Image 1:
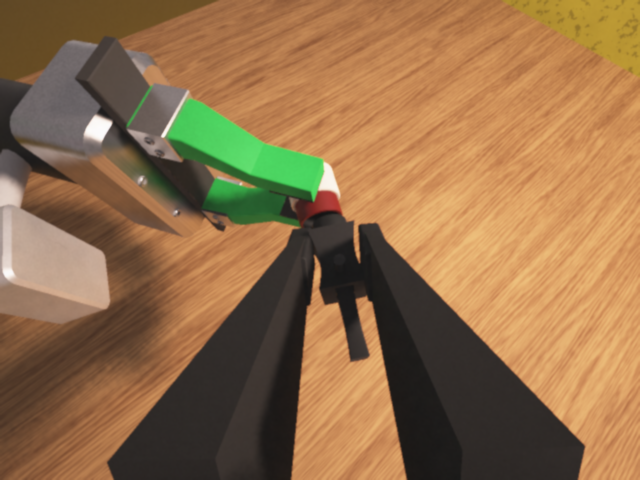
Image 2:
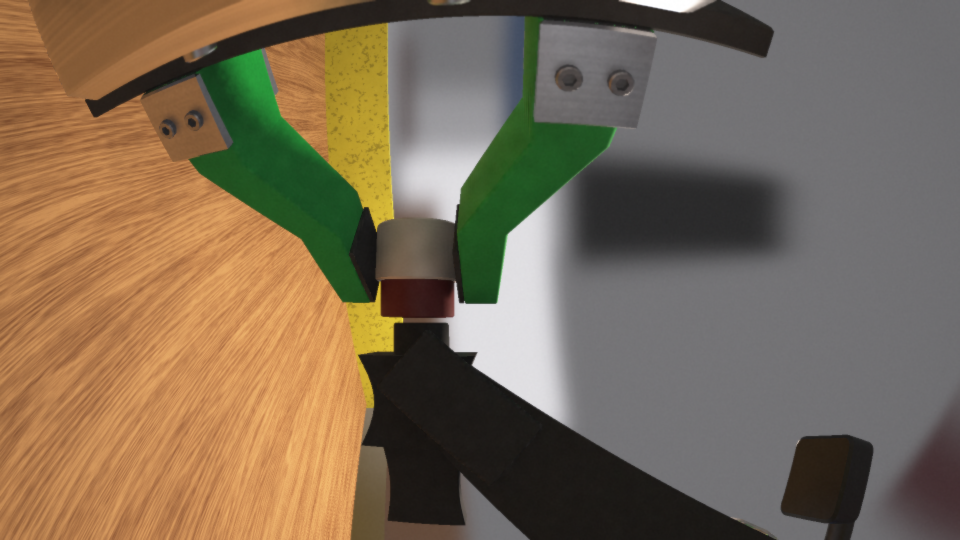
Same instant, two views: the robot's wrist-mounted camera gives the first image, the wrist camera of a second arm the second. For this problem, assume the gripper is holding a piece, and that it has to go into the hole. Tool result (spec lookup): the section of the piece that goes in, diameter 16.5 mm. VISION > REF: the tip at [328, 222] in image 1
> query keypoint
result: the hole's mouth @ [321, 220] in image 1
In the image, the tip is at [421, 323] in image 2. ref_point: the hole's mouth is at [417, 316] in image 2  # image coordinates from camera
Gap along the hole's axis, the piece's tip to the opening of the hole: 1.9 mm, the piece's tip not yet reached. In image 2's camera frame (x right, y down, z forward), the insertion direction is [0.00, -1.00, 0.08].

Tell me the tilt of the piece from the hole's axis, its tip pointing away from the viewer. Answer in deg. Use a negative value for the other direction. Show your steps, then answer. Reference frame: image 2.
Tip at [421, 323]
50 mm back along its center line: [425, 483]
If it were straight, that would be at [424, 479]
The difference has a component of 5.0 px toward the viewer
At about 1.41 px/mm, that's 5.0 / 1.41 = 3.5 mm
Its rear end leans asin(3.5 / 50) = 4° that way, so its tip points away from the viewer
=> 4

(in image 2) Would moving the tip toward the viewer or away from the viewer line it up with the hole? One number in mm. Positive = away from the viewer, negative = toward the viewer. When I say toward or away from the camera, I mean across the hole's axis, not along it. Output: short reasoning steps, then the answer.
Image 2: tip at [421, 323], hole at [417, 316]
Image 1: tip at [328, 222], hole at [321, 220]
Let g be the gap along the axis, d the offset away from image 2's camera, and s the offset to the right in image 2
s ≈ 1.1 mm
In image 2 it looks 1.8 mm out along the axis: 1.0 g - 0.03 d = 1.8
In image 1 it looks 3.1 mm across the axis (right is positive): 0.97 d + 0.24 s = 3.1
Solving: g = 1.9 mm, d = 2.9 mm
=> -2.9
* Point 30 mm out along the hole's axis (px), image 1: [338, 279]
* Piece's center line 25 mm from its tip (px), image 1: [339, 271]
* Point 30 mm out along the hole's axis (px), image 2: [418, 418]
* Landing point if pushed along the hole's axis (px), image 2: [421, 316]
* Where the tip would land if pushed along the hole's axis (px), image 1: [327, 218]
